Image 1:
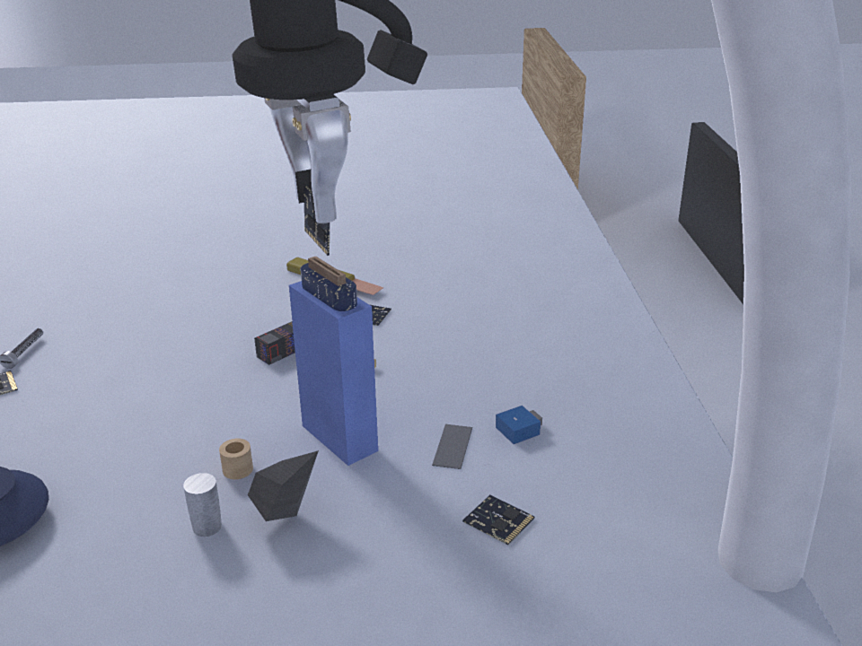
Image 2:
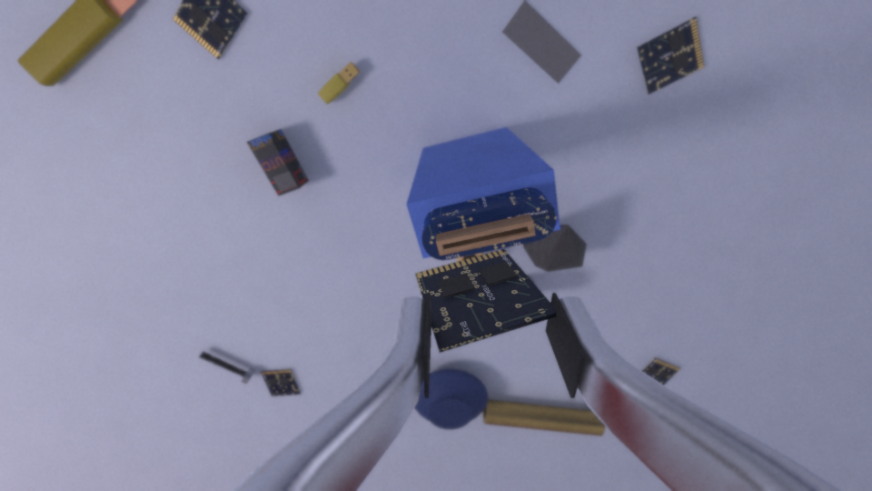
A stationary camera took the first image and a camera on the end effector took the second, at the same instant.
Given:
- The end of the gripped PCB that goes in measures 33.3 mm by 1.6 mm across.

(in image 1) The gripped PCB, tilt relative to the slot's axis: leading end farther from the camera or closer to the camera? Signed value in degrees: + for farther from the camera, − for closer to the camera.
13

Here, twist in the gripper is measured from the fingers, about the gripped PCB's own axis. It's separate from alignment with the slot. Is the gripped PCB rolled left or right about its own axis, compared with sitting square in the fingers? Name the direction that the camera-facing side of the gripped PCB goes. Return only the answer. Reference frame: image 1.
Right

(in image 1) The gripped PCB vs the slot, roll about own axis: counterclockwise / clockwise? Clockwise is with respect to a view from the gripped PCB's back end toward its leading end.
Clockwise

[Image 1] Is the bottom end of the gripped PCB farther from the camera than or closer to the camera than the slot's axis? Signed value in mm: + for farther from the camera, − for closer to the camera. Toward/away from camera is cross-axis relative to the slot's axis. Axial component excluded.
9

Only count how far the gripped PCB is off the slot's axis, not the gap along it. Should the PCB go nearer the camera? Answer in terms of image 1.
Yes

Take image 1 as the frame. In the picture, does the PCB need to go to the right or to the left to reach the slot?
It needs to go to the right.

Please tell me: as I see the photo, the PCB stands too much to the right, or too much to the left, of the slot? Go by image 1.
Too much to the left
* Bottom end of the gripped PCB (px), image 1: (316, 242)
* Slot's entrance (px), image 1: (326, 266)
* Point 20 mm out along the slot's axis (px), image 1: (324, 240)
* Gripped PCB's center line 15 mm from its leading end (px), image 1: (316, 225)
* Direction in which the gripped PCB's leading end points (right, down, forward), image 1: [-0.09, 0.74, 0.67]
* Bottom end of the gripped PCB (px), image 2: (460, 262)
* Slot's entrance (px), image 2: (485, 238)
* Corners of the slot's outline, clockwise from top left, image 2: (442, 245), (528, 226), (528, 231), (444, 249)
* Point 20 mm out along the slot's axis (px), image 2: (491, 264)
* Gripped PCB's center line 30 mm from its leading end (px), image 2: (489, 313)
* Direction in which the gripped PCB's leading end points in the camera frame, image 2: [-0.23, -0.43, 0.87]
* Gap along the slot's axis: 14 mm
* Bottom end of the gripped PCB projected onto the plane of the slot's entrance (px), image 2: (458, 244)
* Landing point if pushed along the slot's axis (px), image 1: (318, 261)

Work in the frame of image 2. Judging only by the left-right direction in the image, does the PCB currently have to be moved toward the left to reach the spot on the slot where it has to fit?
No

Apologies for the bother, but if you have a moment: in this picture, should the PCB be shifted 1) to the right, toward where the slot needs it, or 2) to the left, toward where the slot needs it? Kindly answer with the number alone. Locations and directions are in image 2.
1
